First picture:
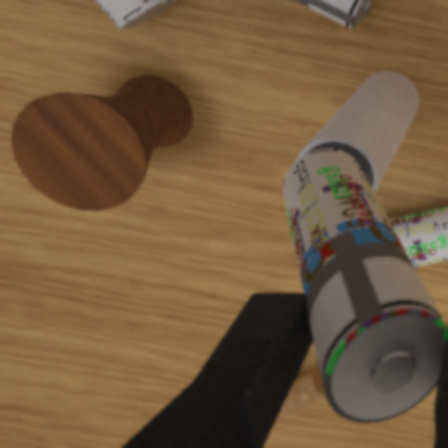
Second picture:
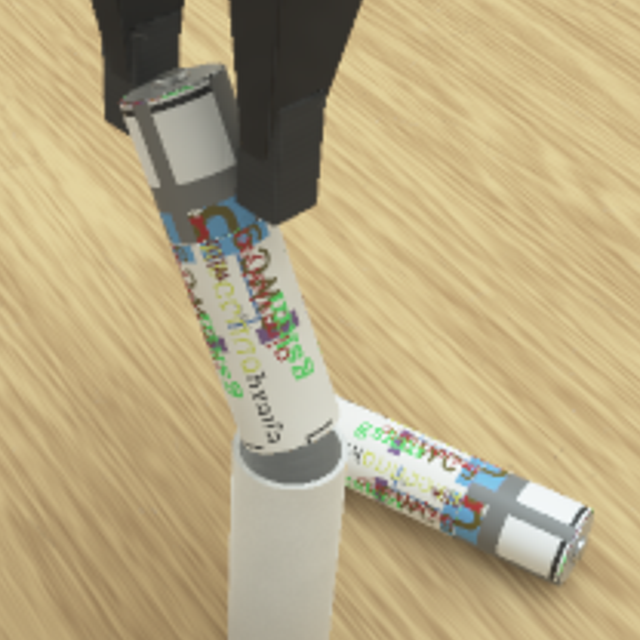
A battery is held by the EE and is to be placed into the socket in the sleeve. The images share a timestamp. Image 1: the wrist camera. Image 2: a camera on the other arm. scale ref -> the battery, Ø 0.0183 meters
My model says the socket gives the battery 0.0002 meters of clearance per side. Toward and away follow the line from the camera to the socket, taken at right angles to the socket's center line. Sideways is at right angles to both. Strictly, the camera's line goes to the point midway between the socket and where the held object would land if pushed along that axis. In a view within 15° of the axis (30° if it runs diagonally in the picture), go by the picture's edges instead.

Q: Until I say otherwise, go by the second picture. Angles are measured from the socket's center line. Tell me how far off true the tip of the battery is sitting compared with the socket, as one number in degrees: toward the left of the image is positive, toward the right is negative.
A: -21°
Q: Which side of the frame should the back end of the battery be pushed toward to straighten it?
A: Right
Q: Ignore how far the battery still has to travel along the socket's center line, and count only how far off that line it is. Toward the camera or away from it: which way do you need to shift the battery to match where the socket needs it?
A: Away
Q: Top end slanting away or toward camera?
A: away
